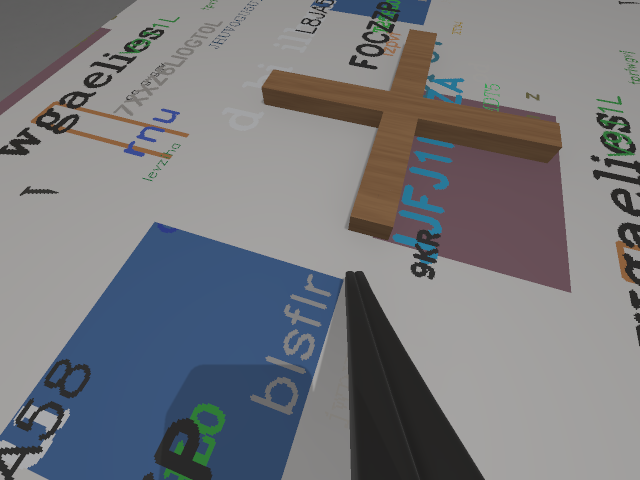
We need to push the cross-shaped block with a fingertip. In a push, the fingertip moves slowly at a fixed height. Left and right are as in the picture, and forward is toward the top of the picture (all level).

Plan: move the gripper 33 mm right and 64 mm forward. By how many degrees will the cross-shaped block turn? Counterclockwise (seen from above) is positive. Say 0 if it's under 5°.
9

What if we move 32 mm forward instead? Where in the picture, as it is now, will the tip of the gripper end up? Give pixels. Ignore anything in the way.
[349, 213]
